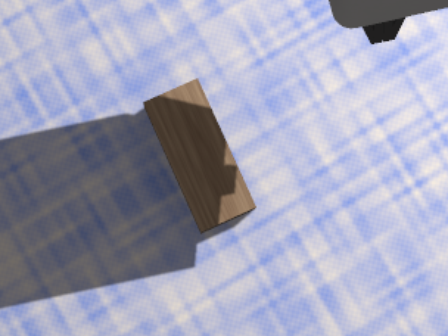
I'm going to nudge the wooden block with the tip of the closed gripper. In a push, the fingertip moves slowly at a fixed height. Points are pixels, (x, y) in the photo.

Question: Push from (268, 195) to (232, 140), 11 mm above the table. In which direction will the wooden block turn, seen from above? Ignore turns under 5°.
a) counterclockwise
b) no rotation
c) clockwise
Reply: b
